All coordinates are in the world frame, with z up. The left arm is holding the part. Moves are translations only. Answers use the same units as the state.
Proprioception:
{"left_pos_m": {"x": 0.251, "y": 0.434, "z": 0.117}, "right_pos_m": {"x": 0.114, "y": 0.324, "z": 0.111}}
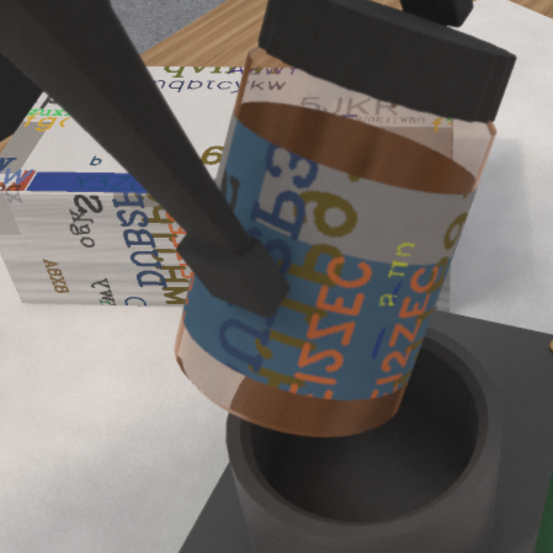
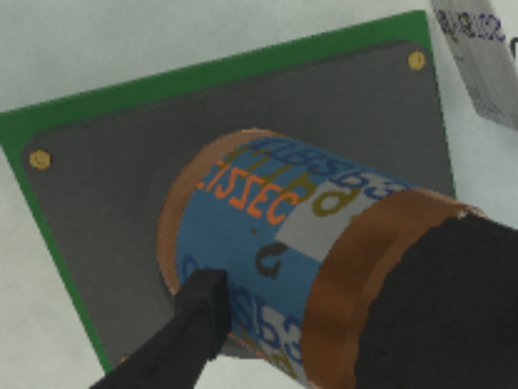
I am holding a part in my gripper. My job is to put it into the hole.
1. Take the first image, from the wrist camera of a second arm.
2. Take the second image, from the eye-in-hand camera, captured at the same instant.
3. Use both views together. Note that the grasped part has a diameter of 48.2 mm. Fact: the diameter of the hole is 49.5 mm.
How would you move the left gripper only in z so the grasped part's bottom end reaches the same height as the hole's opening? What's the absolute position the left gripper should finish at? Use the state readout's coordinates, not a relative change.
{"x": 0.251, "y": 0.434, "z": 0.106}
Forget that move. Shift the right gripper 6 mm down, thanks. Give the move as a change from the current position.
{"x": 0.000, "y": 0.000, "z": -0.006}
